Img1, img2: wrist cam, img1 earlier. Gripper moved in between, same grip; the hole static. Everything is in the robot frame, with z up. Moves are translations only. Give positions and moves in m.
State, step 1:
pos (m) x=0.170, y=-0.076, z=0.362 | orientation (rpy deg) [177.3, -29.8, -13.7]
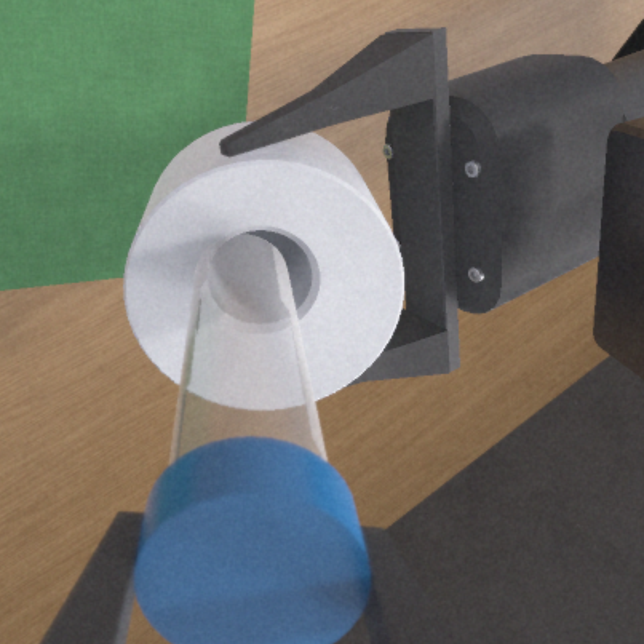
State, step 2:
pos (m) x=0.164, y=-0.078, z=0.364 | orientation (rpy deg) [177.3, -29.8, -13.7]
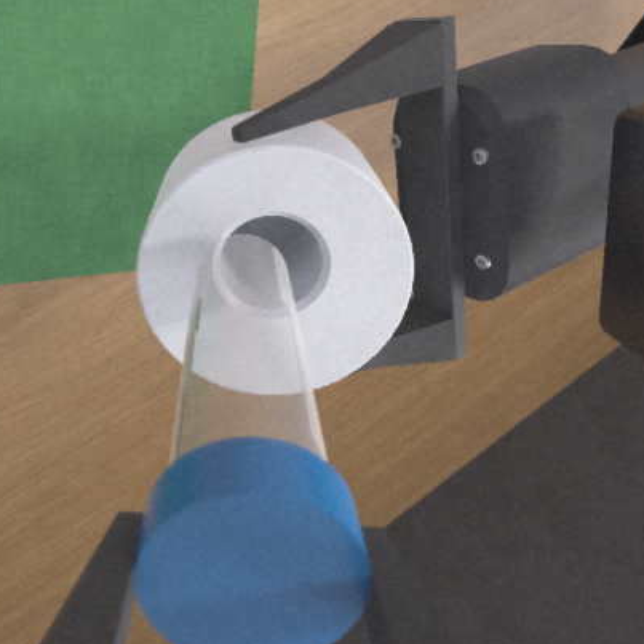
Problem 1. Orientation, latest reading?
[177.3, -29.8, -13.7]
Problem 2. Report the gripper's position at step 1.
x=0.170, y=-0.076, z=0.362
